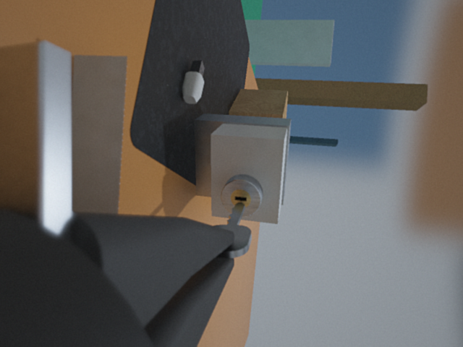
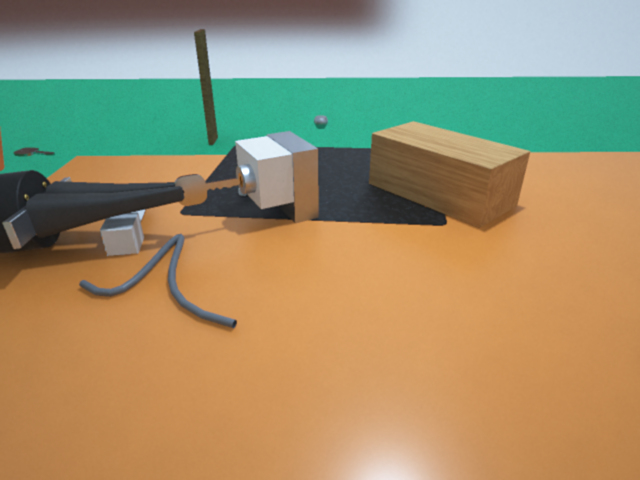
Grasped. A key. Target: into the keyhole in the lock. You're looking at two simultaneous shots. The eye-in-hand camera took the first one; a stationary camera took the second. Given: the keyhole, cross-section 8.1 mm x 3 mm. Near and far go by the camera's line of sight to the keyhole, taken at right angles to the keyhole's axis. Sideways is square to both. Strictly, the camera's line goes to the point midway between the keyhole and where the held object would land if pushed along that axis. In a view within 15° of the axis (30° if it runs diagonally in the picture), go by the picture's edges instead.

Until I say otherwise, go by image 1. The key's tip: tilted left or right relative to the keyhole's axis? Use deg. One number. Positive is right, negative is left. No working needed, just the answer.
-0.2
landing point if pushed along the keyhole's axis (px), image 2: (241, 181)
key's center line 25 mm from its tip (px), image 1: (232, 222)
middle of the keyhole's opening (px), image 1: (240, 198)
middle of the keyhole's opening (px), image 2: (240, 180)
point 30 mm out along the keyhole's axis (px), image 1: (231, 220)
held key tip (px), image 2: (239, 181)
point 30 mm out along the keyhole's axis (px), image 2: (209, 186)
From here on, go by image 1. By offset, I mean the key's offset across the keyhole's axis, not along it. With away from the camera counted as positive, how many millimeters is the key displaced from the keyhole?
2.8 mm
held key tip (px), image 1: (240, 204)
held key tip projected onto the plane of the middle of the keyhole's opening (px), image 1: (240, 202)
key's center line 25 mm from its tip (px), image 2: (213, 186)
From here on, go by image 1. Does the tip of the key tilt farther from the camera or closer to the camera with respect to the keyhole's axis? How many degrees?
1.4° farther
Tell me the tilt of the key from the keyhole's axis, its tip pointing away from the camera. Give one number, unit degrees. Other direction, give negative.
1.4
